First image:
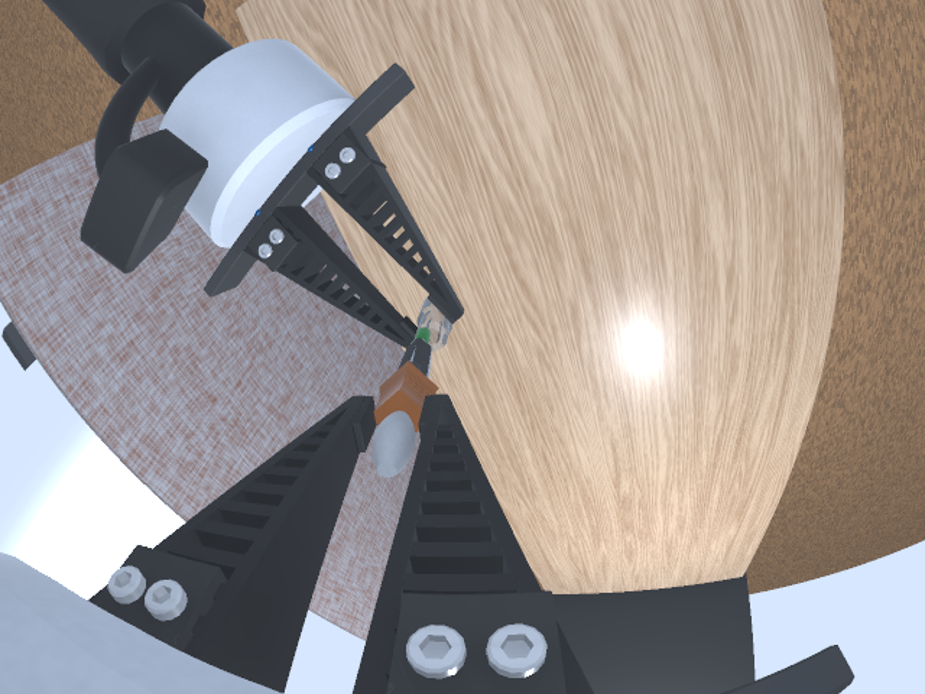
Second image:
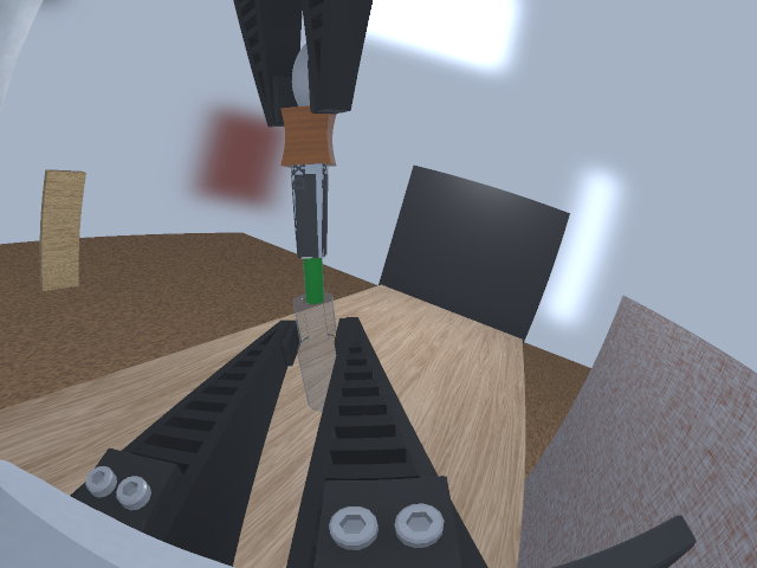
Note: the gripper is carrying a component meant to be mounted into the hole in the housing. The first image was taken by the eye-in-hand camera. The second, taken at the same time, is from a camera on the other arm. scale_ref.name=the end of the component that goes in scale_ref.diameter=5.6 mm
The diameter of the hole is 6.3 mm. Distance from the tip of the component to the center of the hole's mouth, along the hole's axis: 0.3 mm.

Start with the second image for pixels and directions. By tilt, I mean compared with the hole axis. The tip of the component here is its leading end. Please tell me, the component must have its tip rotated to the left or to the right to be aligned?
To the right.

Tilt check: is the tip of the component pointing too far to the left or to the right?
left

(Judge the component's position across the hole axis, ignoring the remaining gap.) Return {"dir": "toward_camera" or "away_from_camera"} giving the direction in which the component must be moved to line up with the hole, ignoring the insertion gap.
{"dir": "away_from_camera"}

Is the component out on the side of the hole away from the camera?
No

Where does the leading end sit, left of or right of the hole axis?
right

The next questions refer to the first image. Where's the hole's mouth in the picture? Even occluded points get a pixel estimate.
x=431, y=336

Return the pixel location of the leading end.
x=423, y=333

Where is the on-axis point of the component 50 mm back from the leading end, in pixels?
x=403, y=408

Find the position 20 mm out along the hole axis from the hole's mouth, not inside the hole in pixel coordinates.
x=427, y=357

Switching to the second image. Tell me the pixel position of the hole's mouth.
x=312, y=298

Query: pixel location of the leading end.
x=315, y=301

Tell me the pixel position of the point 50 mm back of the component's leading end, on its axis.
x=309, y=127

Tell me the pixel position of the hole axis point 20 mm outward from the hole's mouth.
x=304, y=233

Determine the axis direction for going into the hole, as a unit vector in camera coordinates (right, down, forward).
[0.06, 0.95, 0.32]

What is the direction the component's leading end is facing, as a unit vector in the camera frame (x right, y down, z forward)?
[0.00, 0.96, 0.28]

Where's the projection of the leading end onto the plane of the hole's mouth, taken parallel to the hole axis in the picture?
x=315, y=302

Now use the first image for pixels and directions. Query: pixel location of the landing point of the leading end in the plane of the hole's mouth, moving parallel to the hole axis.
x=423, y=333
